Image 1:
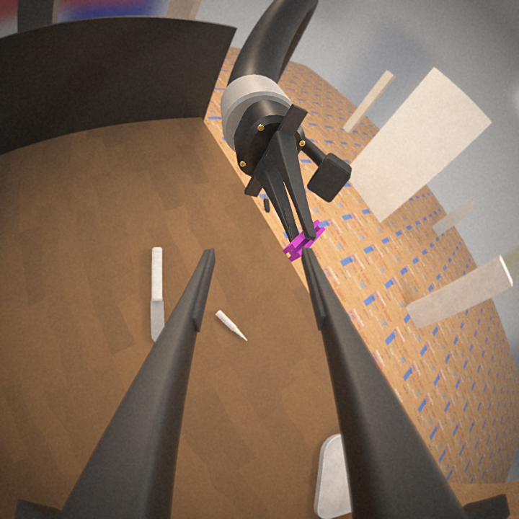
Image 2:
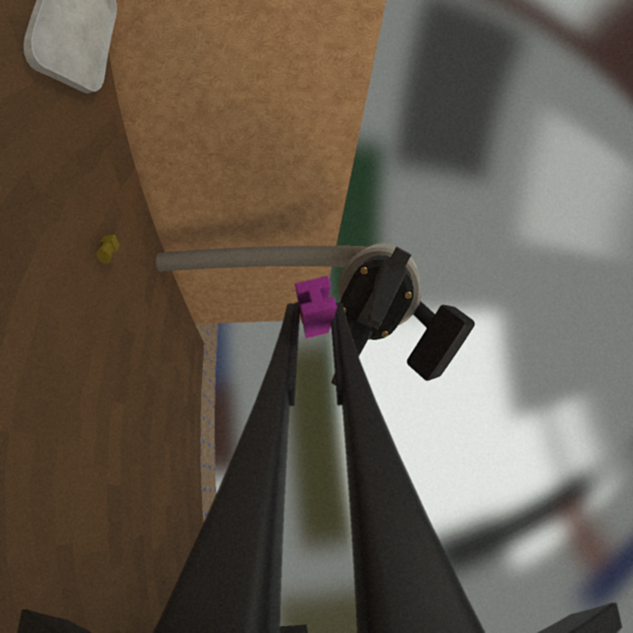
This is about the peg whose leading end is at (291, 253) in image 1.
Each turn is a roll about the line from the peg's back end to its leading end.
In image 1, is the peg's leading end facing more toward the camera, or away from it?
Toward
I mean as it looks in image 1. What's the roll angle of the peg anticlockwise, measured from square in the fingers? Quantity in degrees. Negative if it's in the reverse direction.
-13.4
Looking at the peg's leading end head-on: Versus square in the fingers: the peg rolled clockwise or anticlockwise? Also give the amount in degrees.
13.4 degrees clockwise
